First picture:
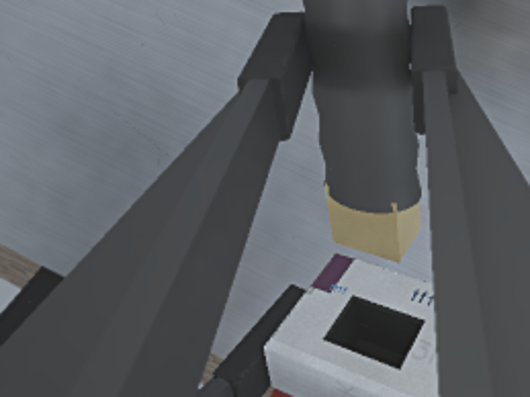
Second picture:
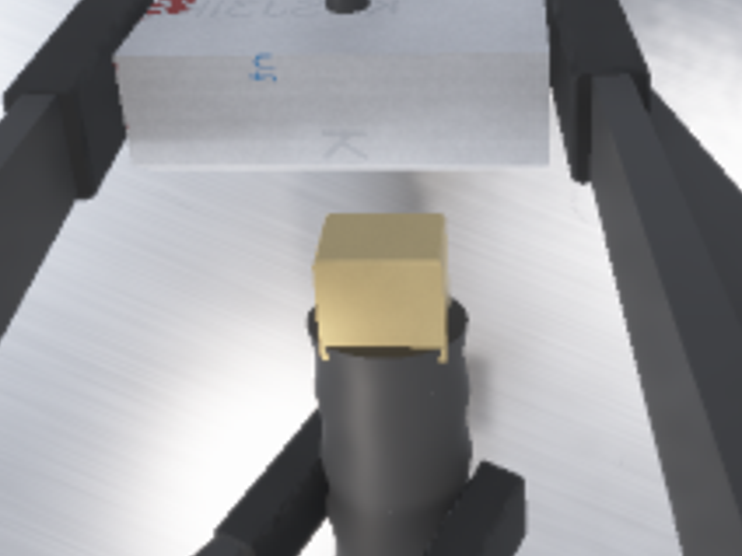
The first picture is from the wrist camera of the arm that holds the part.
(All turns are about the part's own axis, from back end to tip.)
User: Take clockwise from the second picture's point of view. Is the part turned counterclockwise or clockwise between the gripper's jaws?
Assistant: counterclockwise
